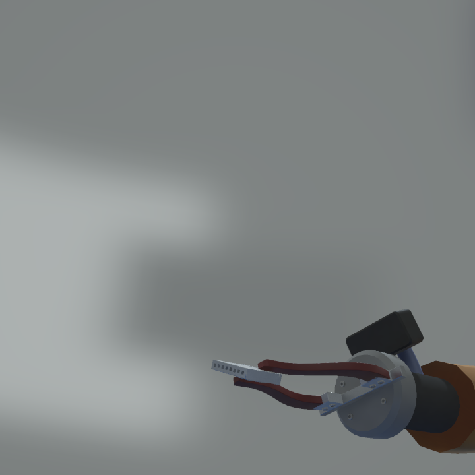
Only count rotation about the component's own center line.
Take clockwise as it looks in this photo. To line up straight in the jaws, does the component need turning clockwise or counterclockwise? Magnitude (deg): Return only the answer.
counterclockwise, 31.7°

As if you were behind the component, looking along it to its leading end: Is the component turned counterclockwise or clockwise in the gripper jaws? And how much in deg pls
counterclockwise, 31.7°

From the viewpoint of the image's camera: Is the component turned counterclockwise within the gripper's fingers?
no

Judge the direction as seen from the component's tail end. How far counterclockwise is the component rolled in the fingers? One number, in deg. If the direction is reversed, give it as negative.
+31.7

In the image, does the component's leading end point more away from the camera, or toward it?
toward
